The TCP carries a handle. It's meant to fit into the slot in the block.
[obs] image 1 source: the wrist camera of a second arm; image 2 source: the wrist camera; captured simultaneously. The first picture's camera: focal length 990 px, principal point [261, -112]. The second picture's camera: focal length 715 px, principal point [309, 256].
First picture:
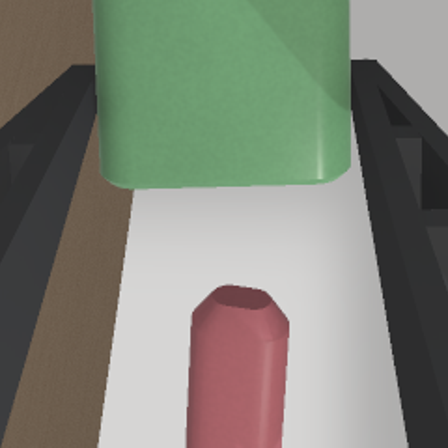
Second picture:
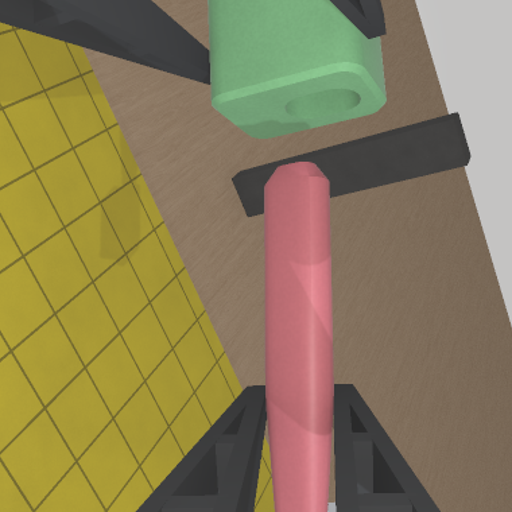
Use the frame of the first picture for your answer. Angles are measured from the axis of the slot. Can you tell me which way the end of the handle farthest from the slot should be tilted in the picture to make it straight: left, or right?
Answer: Right

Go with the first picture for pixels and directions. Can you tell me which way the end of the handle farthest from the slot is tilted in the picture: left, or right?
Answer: Left

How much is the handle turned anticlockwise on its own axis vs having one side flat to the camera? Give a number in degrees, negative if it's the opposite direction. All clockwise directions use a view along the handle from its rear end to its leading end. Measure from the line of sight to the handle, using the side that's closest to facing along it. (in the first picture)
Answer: 9

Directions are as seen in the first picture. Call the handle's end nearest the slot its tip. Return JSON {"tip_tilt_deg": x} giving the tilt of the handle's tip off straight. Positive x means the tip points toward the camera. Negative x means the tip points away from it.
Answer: {"tip_tilt_deg": 3}

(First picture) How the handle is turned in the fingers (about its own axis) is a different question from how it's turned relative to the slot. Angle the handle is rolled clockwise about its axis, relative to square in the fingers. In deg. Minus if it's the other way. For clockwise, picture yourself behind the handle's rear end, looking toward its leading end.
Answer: -31

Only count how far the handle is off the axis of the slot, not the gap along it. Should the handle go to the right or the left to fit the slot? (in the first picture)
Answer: It should go to the right.

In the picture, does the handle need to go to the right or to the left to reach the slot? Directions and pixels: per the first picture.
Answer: It needs to go to the right.

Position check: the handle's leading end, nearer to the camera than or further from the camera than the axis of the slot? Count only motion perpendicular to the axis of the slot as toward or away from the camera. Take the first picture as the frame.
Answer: nearer

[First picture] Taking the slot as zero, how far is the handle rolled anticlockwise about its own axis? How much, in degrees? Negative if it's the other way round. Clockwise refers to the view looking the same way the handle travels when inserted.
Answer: 11

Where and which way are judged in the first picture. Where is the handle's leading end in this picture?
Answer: [241, 297]

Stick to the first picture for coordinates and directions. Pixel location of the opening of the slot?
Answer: [260, 151]

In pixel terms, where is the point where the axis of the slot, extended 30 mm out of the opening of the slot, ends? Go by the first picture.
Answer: [264, 324]

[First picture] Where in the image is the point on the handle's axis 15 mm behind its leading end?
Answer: [236, 384]

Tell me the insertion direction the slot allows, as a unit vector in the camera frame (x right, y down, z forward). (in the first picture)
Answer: [-0.02, -0.99, -0.14]

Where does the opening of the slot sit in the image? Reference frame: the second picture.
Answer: [322, 104]

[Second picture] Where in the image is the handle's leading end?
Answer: [296, 167]

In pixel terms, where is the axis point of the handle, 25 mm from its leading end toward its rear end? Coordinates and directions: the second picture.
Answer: [297, 279]

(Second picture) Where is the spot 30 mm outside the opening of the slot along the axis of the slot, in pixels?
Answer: [332, 224]

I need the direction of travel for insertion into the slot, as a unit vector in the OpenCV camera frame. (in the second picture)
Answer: [-0.07, -0.97, 0.25]

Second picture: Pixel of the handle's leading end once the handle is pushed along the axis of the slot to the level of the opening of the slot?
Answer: [291, 89]

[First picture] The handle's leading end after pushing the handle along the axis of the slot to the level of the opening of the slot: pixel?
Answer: [238, 180]

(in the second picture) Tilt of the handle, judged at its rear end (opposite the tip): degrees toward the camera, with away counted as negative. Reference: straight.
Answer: -4°

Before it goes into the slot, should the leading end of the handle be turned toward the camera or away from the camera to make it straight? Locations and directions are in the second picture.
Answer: away

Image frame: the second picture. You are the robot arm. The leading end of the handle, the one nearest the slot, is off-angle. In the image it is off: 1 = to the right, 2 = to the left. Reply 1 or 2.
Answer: 1
